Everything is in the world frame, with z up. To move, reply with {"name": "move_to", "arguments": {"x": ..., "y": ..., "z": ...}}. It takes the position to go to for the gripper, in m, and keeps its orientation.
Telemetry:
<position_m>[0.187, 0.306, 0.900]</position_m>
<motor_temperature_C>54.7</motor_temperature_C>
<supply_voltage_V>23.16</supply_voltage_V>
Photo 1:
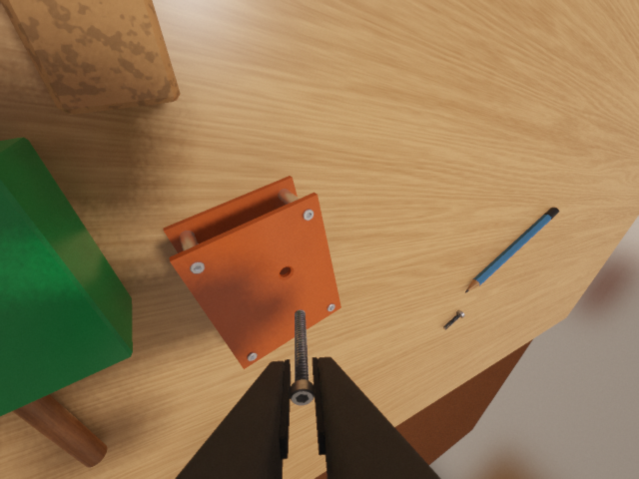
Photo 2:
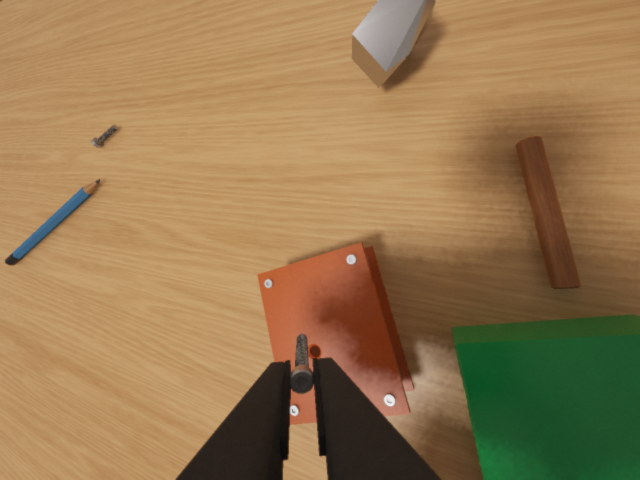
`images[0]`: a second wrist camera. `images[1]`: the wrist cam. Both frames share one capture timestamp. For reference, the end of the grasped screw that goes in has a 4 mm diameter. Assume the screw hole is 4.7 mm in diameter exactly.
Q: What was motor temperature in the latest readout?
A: 54.7 C
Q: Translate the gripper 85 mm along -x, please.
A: {"name": "move_to", "arguments": {"x": 0.102, "y": 0.306, "z": 0.900}}
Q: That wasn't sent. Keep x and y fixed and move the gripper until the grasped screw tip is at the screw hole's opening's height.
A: {"name": "move_to", "arguments": {"x": 0.187, "y": 0.306, "z": 0.886}}
